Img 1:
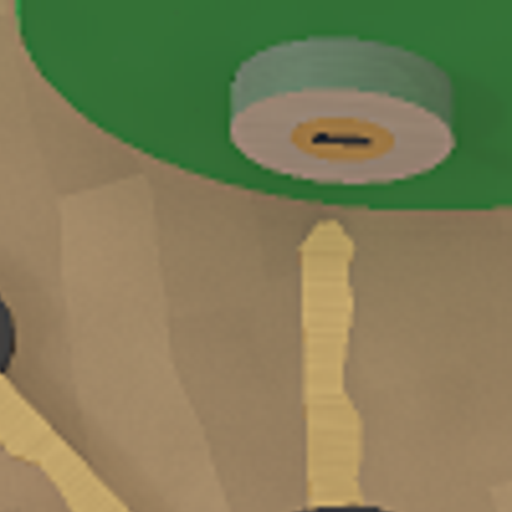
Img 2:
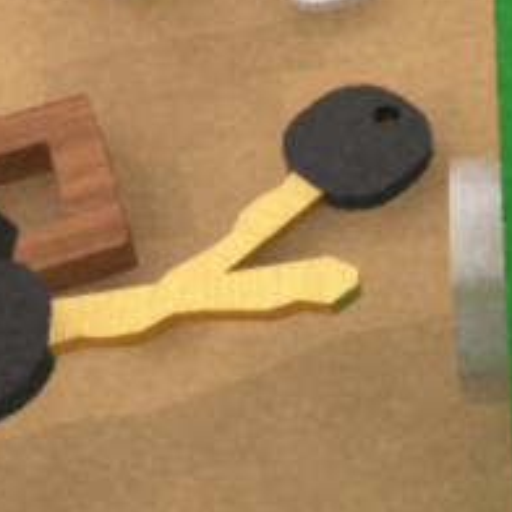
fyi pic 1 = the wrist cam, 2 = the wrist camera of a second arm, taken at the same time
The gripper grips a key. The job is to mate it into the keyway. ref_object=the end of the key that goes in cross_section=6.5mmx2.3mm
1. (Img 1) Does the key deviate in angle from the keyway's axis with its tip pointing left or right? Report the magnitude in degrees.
left, 4.6 degrees
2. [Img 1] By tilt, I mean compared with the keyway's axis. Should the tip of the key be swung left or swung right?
It should be swung right.
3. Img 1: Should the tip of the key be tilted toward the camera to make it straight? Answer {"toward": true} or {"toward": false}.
{"toward": false}
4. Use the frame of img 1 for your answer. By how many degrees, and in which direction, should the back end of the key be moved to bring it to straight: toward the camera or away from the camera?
4.2°, toward the camera
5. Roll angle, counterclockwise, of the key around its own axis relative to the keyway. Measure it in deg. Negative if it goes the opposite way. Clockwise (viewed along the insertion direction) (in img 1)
+1.5
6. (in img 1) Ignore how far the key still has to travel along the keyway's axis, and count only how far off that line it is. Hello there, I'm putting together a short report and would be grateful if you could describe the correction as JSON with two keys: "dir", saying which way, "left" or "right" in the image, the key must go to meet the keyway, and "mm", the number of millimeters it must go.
{"dir": "right", "mm": 1.3}
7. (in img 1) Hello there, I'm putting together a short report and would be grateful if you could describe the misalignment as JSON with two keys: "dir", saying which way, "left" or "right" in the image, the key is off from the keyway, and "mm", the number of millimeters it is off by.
{"dir": "left", "mm": 1.3}
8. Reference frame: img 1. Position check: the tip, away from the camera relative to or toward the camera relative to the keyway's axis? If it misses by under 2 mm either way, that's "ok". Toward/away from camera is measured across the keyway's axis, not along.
ok
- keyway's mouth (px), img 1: [342, 139]
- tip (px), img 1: [327, 224]
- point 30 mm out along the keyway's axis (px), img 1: [331, 380]
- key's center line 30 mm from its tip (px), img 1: [336, 476]
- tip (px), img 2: [359, 282]
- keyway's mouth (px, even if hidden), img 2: [458, 283]
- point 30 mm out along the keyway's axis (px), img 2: [179, 296]
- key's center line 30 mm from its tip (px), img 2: [86, 325]
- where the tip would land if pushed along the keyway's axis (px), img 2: [459, 277]
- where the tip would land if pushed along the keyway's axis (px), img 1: [331, 141]
